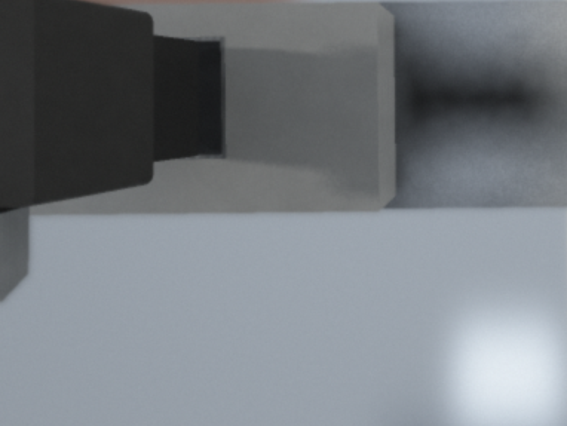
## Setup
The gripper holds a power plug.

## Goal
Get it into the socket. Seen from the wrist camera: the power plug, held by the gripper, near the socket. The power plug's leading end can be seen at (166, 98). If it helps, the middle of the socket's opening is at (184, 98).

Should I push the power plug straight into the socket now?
Not yet. Swing the power plug's rear end 9.5° to the near side, pivoting on its tip. Shift the power plug 1.4 mm to the near side. Then push it straight in.

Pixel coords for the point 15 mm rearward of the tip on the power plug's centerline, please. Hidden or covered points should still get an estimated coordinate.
(83, 98)

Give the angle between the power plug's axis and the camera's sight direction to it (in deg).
36.2

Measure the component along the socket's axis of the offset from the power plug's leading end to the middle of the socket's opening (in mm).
2.4

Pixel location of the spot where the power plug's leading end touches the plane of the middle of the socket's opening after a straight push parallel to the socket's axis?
(174, 98)
